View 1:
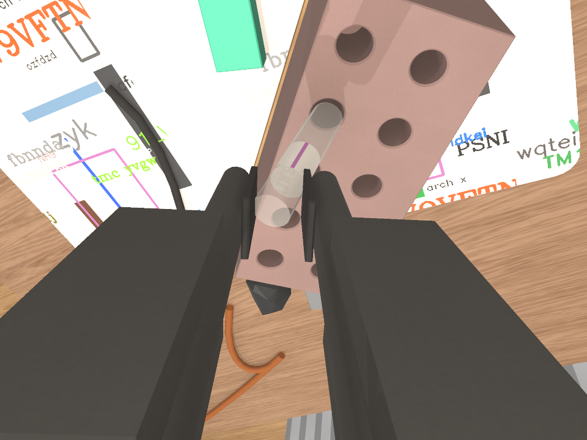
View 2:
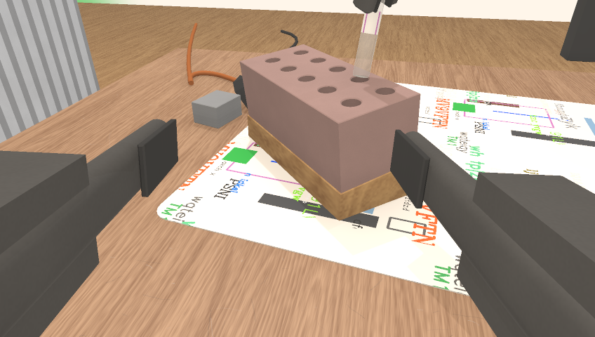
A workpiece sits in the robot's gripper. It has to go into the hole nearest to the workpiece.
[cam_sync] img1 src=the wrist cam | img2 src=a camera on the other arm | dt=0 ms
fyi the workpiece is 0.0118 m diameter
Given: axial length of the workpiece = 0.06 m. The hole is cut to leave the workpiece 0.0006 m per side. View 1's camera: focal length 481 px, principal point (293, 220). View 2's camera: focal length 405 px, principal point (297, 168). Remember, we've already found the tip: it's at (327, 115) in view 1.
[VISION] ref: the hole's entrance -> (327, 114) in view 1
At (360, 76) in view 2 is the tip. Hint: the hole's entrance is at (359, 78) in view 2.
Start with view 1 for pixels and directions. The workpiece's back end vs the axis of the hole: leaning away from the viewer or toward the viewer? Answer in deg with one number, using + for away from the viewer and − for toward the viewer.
-4
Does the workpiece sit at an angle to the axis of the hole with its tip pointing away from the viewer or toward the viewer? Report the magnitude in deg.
4° away
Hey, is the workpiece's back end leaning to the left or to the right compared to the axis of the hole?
left
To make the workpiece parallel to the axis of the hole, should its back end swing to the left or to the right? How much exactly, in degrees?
18° right
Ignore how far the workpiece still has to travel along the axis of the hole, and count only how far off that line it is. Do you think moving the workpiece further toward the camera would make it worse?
Yes
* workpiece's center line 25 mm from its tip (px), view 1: (307, 149)
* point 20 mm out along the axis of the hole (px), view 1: (330, 144)
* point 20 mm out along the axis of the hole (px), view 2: (359, 51)
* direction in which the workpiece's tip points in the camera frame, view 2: [-0.15, 0.92, 0.35]
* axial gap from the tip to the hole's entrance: 1.9 mm
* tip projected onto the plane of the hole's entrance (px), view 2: (360, 78)
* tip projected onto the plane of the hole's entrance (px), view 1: (327, 113)
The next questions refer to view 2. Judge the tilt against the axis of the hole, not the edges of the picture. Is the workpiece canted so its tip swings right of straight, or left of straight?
Left
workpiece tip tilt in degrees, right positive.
-12
